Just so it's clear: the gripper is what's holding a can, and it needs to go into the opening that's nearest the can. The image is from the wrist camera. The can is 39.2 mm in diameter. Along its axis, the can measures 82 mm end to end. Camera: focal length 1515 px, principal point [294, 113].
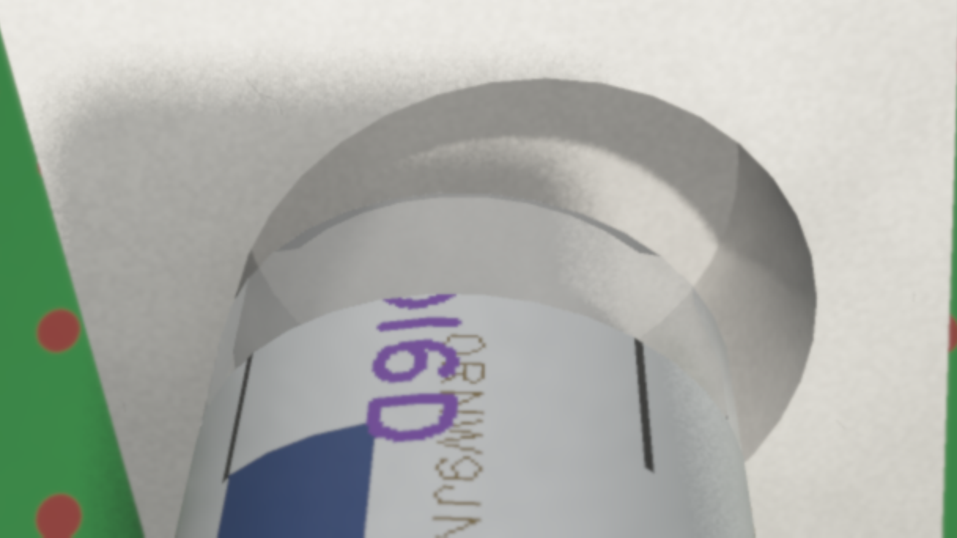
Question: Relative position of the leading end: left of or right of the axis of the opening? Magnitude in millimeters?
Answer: 4.6 mm left
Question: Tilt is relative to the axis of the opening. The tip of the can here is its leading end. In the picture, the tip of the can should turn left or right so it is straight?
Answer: left
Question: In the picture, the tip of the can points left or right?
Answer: right
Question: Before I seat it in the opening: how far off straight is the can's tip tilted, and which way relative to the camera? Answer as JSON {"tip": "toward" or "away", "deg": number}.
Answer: {"tip": "toward", "deg": 7}
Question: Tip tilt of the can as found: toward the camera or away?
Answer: As found, the tip is tilted 7° toward the camera.
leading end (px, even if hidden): [469, 370]
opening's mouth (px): [522, 339]
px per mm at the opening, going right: 12.5
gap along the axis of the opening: 3.7 mm
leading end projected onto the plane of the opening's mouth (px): [464, 342]
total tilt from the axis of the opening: 12°
